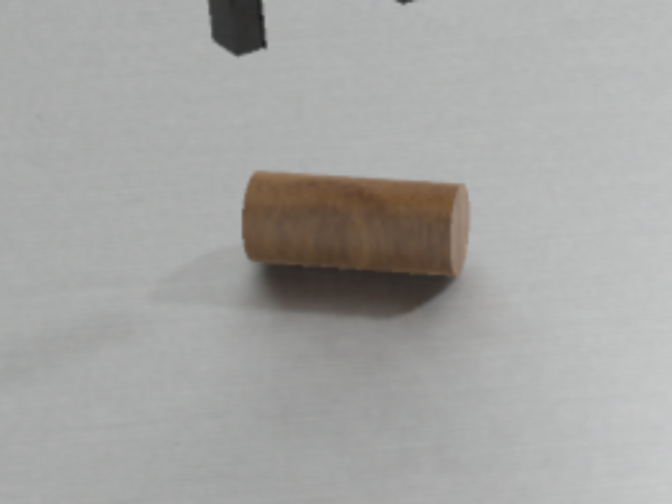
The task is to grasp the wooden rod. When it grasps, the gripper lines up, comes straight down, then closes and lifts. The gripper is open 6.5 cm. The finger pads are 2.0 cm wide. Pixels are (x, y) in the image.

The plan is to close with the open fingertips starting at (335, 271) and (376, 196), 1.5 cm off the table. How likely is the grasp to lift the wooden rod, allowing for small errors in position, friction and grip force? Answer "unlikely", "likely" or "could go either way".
likely
